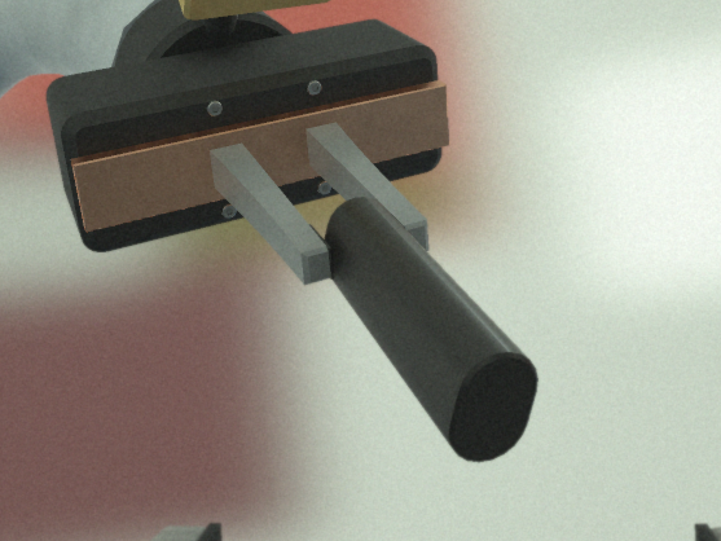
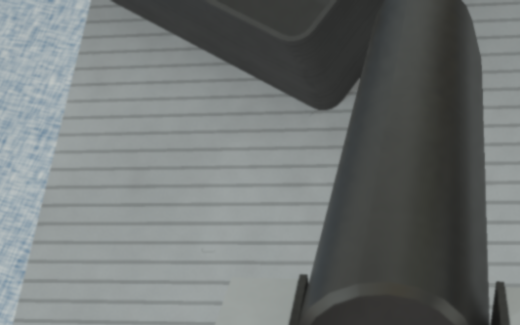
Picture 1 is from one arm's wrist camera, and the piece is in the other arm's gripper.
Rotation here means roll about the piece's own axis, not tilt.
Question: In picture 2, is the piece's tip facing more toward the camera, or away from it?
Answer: Away
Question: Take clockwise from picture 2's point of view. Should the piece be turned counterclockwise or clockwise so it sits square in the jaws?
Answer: Clockwise
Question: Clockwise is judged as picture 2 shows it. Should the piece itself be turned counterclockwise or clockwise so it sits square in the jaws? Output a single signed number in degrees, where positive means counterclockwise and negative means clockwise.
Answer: -17.9
